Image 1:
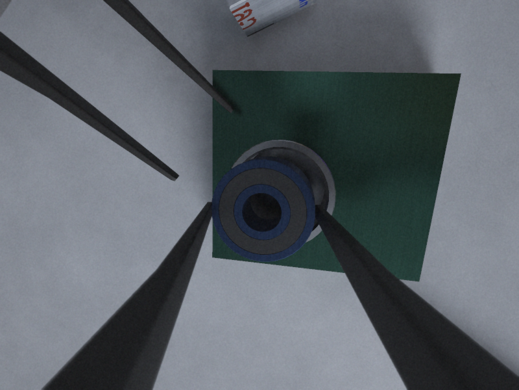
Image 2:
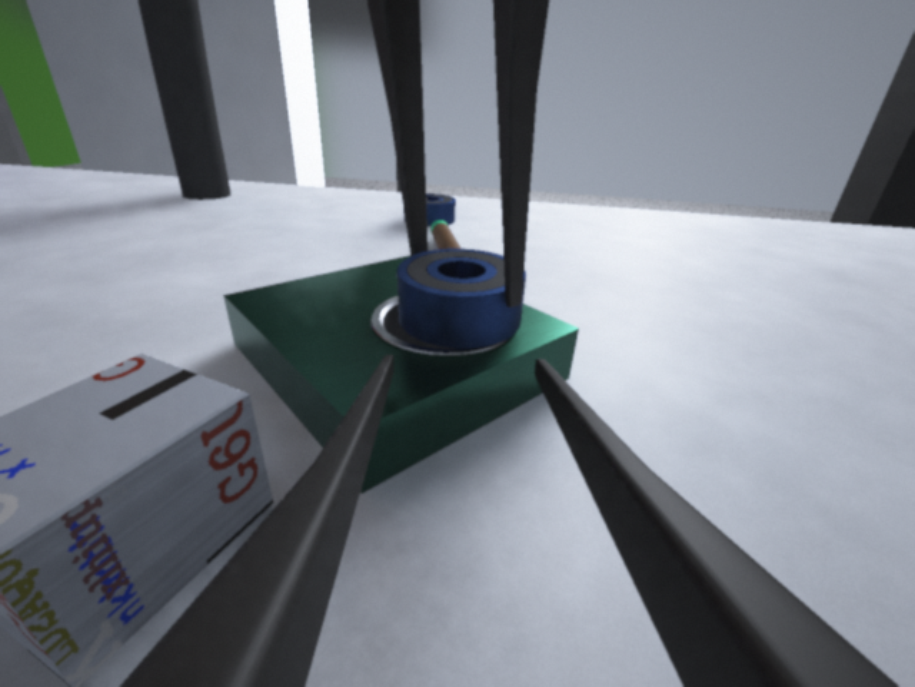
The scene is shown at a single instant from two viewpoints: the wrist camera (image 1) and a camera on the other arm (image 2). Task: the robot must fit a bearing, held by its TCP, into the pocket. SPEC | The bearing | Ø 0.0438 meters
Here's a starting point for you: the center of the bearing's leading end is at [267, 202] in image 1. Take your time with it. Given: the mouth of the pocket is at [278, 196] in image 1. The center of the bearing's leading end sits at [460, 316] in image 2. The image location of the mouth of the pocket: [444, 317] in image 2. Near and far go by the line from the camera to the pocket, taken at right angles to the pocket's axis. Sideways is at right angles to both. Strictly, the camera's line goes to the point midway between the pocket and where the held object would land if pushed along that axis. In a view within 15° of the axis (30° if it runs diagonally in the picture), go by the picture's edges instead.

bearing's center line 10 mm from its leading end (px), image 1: [264, 207]
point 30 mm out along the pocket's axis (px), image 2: [447, 235]
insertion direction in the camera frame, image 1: [0.16, -0.23, 0.96]
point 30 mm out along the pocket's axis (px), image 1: [271, 215]
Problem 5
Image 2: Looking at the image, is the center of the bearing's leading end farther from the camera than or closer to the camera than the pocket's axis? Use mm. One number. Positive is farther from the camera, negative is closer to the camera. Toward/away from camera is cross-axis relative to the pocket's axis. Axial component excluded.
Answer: -2
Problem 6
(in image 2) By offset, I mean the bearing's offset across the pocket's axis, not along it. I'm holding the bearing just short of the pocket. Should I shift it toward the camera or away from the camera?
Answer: I should shift it away from the camera.
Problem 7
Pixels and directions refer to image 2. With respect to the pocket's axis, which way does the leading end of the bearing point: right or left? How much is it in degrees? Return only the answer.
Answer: 0.8° right
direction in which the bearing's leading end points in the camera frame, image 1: [0.17, -0.20, 0.96]
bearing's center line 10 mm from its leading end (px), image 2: [460, 291]
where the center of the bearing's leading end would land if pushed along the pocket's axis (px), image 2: [459, 319]
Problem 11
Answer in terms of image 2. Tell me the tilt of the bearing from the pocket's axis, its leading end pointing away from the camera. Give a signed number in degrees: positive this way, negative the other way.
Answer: 1.7
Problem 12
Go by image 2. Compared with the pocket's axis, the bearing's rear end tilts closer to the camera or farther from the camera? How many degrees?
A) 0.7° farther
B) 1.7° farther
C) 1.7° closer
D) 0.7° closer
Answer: C
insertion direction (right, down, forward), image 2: [-0.04, 0.87, 0.49]
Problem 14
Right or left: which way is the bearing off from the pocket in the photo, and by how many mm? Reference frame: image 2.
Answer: Right, 6 mm
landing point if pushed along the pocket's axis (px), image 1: [268, 202]
